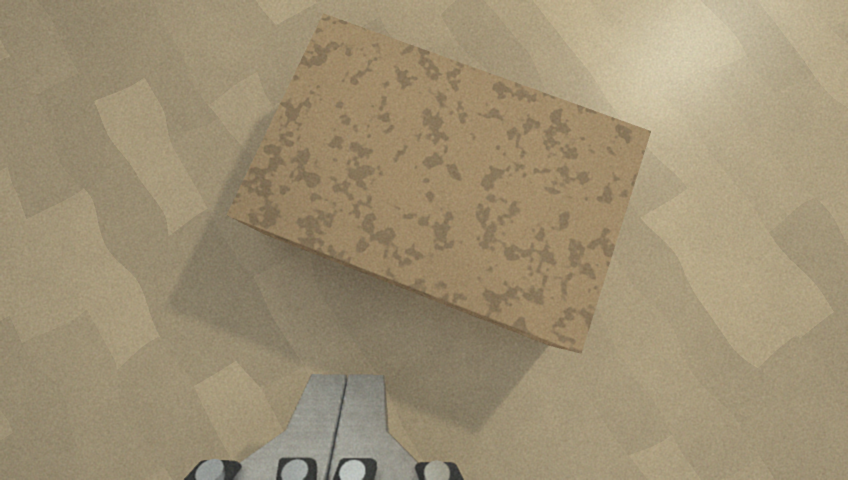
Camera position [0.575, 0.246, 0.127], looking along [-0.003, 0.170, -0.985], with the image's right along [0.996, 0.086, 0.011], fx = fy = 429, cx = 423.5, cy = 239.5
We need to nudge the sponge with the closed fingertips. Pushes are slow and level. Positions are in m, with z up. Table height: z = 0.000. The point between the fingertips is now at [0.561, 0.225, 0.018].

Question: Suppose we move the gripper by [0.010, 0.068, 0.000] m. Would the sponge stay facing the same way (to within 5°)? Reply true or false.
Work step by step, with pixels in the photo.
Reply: The push goes from [349, 396] to [416, 135].
In the photo, it goes mostly up.
The center of mass is at [441, 187]. Projected to the push's height, it's at [442, 181].
The push's line passes left of the center of mass.
Pushing up, left of the center of mass, turns it clockwise.
Answer: false

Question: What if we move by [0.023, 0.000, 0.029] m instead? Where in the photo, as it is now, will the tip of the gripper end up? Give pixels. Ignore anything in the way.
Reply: [453, 439]

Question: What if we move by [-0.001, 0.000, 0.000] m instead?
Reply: [344, 396]

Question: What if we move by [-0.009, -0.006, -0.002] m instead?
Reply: [311, 417]
